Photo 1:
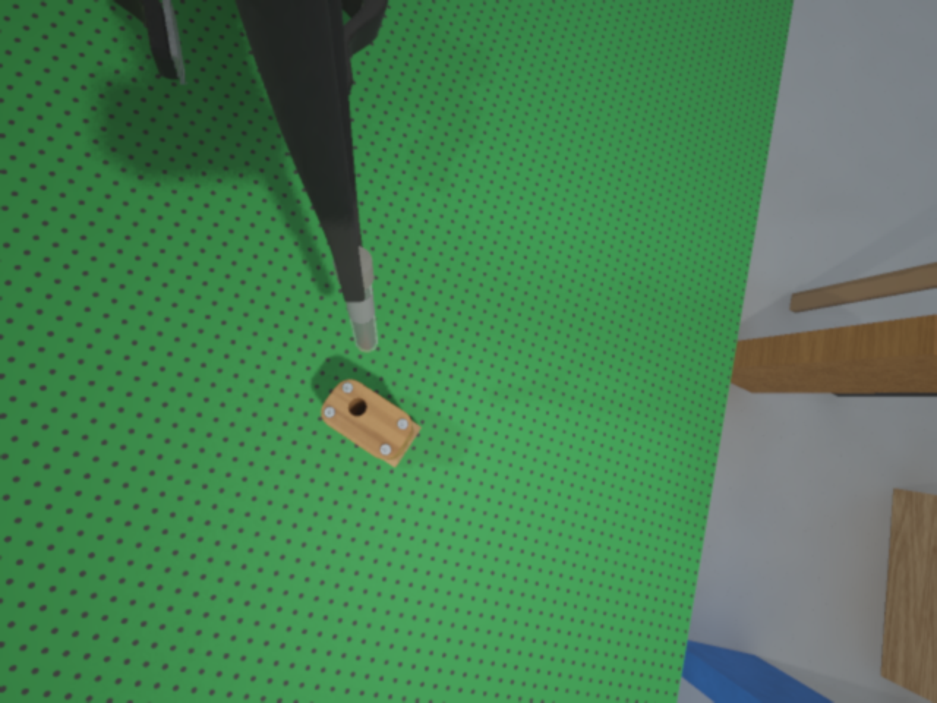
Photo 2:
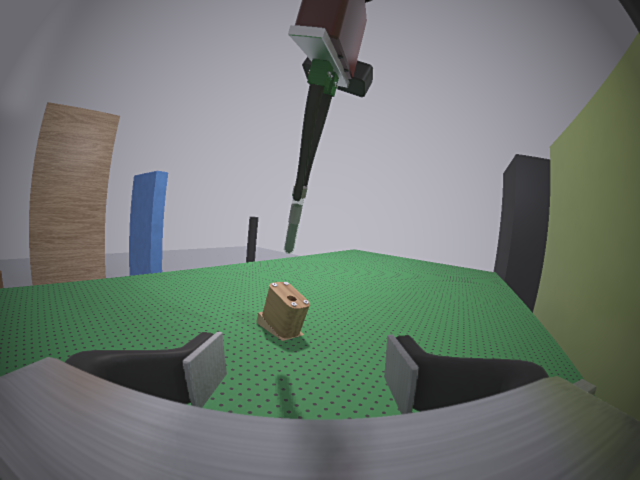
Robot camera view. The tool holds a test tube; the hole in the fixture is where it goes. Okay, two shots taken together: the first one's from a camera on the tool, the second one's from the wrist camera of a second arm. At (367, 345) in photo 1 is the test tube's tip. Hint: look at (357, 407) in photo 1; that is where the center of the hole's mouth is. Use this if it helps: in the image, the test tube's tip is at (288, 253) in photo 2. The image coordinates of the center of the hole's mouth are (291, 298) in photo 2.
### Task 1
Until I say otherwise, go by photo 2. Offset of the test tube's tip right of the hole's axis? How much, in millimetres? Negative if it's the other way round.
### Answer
-14.6
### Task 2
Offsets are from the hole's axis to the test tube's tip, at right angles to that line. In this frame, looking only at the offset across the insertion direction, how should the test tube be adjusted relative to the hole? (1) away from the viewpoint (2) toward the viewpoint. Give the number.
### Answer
1
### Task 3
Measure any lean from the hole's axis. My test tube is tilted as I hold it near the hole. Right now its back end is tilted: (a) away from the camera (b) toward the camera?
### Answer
b
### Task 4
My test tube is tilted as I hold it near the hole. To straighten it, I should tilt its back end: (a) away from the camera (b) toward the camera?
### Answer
a
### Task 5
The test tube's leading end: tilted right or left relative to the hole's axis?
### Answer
right
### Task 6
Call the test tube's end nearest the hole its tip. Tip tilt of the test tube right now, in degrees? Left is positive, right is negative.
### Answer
-5°
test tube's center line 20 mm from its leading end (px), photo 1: (363, 322)
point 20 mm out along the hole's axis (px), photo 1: (350, 401)
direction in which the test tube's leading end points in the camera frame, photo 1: [-0.14, 0.41, 0.90]
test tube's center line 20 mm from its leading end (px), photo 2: (292, 230)
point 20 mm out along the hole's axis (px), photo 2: (297, 280)
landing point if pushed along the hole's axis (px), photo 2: (274, 301)
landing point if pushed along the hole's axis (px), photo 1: (380, 372)
